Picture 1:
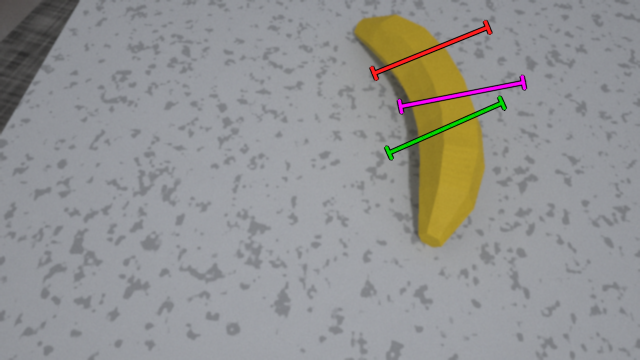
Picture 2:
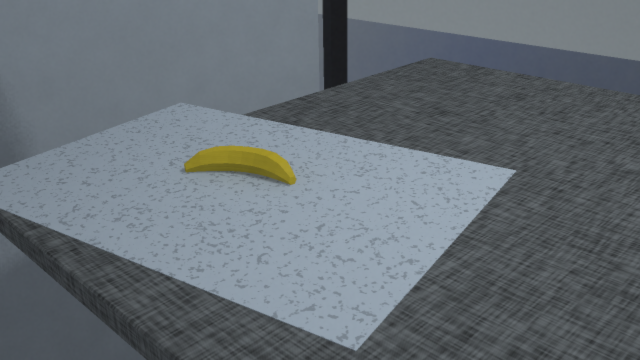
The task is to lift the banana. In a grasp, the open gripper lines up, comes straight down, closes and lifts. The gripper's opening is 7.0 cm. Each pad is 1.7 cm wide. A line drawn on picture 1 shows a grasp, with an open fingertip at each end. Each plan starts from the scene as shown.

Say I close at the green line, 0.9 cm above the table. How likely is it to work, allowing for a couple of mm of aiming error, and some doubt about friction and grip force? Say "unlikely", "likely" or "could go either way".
likely

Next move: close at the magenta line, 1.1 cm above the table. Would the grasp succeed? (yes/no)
yes
